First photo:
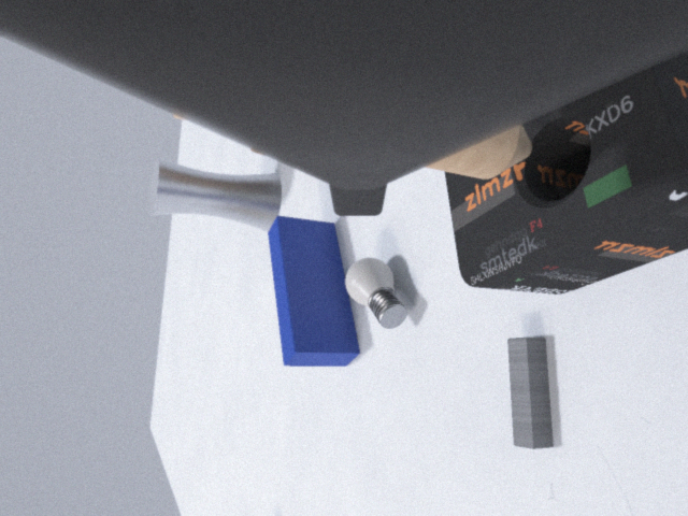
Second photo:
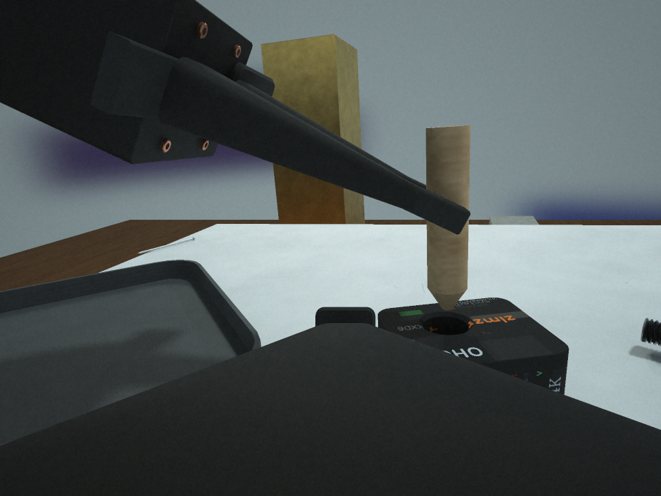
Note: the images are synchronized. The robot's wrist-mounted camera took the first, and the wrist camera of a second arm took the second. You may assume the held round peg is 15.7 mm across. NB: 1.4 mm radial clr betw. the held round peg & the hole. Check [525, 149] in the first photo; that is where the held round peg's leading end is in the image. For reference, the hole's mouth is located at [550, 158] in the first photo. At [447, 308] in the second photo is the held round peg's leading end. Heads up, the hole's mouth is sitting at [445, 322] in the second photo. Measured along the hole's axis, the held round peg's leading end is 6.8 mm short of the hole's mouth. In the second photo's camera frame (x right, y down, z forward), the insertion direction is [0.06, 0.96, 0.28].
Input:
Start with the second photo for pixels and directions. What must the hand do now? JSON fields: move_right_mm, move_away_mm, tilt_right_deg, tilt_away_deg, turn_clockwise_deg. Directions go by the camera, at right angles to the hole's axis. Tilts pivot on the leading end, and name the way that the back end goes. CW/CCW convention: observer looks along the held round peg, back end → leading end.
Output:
{"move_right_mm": -0.5, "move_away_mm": 0.9, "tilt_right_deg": 0, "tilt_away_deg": 0, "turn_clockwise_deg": 0}
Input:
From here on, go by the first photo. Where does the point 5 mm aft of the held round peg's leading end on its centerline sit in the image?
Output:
[507, 145]
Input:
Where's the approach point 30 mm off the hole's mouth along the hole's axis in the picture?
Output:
[437, 132]
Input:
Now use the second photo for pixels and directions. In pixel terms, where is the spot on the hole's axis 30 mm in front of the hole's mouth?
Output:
[446, 253]
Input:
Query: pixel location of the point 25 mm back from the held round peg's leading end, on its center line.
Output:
[447, 250]
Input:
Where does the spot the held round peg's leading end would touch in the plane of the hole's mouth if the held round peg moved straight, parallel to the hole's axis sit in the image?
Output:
[446, 323]
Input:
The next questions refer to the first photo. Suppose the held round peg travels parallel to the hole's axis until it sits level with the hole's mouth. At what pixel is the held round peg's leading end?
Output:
[548, 154]
